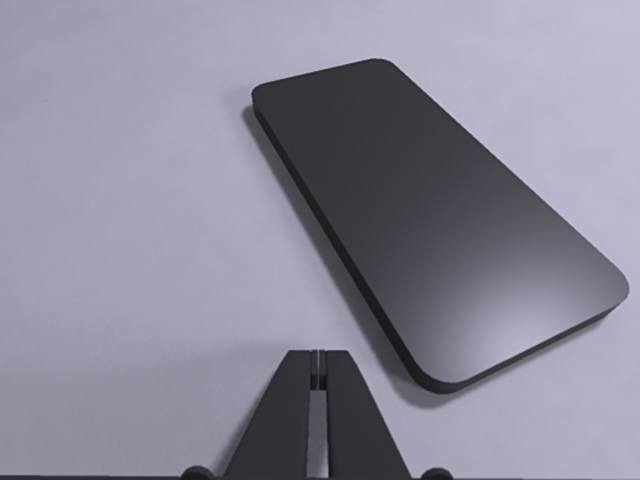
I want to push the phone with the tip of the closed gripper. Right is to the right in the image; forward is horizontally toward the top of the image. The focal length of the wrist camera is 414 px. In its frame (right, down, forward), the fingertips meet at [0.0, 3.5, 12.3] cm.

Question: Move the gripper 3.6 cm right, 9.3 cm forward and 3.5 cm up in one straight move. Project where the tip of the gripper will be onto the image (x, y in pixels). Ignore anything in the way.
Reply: [415, 78]

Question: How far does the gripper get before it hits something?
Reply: All the way
